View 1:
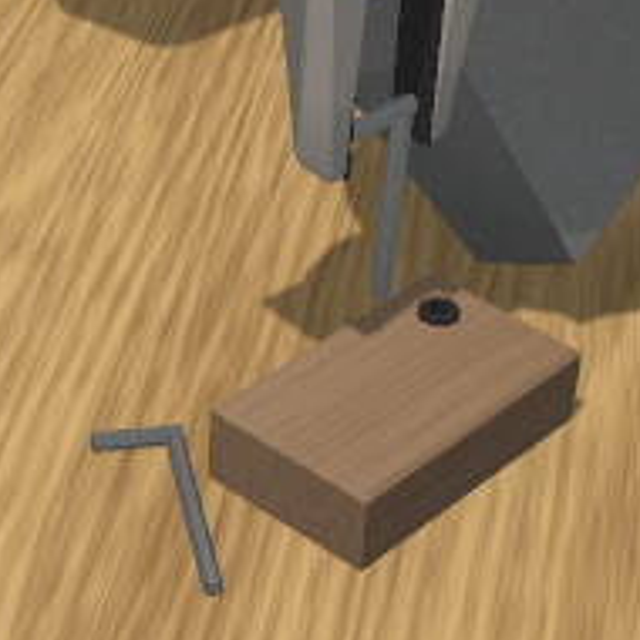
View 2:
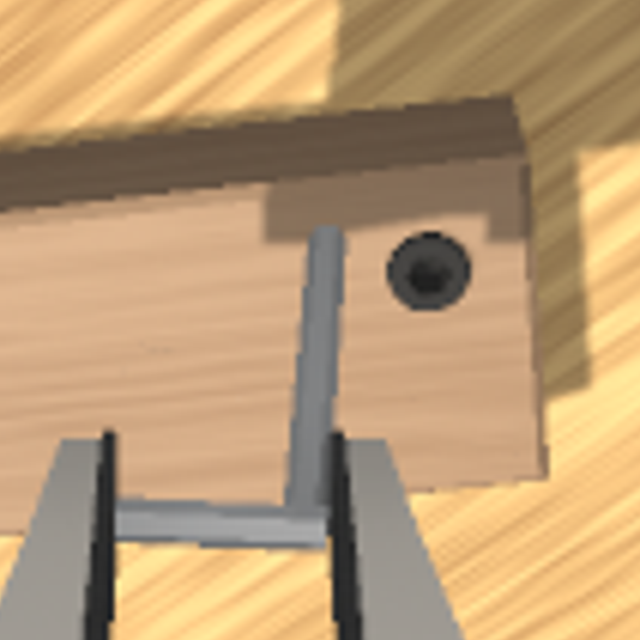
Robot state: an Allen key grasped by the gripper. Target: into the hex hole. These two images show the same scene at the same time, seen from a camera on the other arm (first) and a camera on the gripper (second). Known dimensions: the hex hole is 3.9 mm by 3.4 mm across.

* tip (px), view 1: (379, 296)
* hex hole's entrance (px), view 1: (439, 307)
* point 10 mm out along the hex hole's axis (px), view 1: (445, 256)
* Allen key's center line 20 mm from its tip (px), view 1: (391, 200)
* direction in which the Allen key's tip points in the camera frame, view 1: [-0.08, 0.61, 0.79]
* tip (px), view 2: (327, 238)
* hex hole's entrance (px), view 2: (429, 276)
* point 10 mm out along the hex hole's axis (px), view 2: (439, 331)
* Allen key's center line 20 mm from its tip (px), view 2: (316, 379)
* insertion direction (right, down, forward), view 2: [0.00, -0.48, 0.88]
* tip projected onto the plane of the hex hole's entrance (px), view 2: (325, 221)
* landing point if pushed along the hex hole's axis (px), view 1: (378, 312)

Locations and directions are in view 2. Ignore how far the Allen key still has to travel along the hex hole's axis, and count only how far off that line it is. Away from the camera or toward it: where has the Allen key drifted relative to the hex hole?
Toward it

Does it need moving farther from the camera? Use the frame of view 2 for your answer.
Yes.

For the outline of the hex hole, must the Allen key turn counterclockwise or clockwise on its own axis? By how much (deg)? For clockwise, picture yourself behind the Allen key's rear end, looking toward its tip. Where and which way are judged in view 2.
Unclear from this view: probably between 13 deg clockwise and 29 deg counterclockwise. I'd look again from closer, or from another side.

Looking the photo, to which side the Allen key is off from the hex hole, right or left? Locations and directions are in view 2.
Left

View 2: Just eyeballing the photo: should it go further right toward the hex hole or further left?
It should go further right.

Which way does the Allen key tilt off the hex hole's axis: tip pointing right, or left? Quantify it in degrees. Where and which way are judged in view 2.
5 deg right

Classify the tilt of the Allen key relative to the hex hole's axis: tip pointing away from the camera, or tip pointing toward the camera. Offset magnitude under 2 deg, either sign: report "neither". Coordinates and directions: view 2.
toward
